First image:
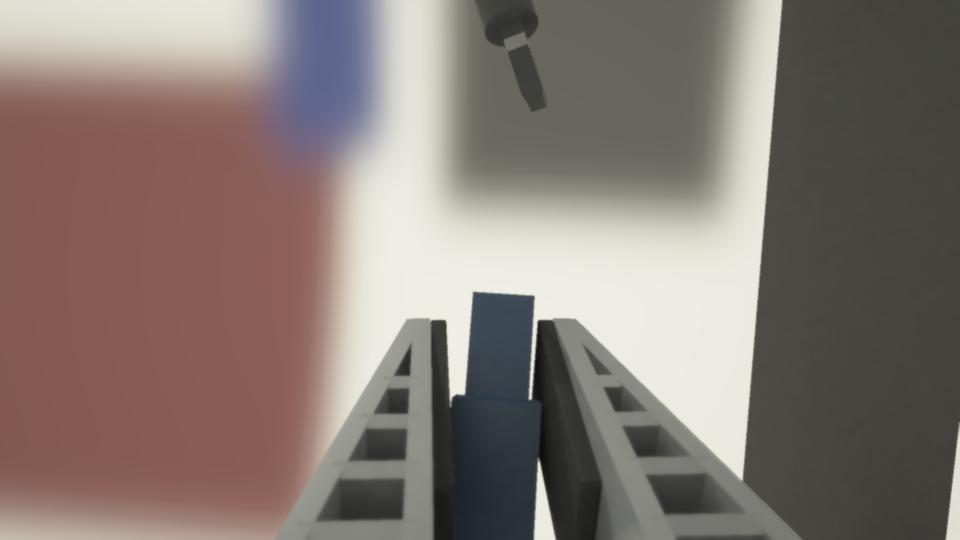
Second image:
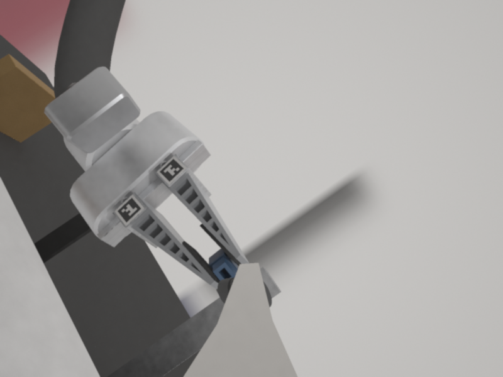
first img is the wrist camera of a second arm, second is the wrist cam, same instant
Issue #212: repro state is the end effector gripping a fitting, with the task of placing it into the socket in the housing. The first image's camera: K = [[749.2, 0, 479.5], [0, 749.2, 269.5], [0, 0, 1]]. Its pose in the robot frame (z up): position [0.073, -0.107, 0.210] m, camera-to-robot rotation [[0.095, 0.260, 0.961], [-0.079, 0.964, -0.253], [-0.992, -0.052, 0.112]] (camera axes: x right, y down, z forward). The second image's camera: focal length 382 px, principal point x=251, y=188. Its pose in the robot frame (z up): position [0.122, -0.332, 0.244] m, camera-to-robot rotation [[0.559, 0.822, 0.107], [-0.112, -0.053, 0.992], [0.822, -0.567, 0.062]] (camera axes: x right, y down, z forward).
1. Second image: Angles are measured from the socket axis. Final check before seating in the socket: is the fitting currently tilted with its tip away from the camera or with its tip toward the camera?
It is tilted with its tip 16° away from the camera.

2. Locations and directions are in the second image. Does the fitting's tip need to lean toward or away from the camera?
It needs to lean toward the camera.

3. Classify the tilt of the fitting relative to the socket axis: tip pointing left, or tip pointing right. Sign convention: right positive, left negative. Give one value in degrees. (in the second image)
-15

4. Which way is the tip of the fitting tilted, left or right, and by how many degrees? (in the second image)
Left, 15 degrees

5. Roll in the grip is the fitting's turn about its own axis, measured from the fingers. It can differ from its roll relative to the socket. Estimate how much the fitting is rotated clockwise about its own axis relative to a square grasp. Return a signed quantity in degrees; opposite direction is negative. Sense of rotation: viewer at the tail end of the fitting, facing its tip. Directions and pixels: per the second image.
-16

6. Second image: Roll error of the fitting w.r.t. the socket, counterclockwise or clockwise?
clockwise

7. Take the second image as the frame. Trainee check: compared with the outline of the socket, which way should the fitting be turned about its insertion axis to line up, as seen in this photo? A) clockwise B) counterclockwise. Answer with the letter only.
B

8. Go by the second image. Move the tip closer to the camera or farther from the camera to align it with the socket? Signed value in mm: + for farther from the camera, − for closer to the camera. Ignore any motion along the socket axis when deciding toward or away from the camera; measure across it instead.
-0.1
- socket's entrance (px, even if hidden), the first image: x=503, y=302
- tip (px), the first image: x=537, y=105
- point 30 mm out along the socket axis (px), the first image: x=517, y=103
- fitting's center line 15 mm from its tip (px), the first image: x=506, y=12
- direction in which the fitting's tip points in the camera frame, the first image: [0.29, 0.95, -0.15]
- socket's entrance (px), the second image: x=225, y=274
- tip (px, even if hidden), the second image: x=220, y=293
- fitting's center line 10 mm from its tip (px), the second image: x=226, y=292
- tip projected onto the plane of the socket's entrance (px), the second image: x=218, y=275
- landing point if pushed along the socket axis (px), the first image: x=525, y=301

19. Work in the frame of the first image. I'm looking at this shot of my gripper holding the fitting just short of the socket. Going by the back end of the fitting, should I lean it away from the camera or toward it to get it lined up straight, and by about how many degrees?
Away from the camera, 7°

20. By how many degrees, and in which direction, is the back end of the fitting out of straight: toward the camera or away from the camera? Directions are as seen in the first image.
7°, toward the camera

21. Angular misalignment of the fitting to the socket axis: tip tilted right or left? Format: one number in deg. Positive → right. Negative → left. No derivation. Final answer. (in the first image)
+21

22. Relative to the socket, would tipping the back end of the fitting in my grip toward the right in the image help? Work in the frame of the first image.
Yes
